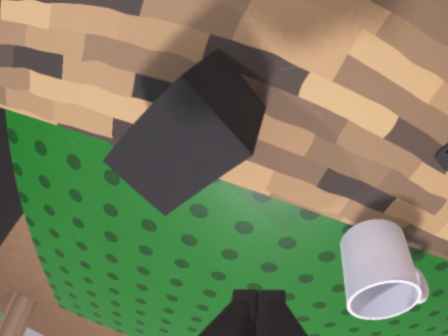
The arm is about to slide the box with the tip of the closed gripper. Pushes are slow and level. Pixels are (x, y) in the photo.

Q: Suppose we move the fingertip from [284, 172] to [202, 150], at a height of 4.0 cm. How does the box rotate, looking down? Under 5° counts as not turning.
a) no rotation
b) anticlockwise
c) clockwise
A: c
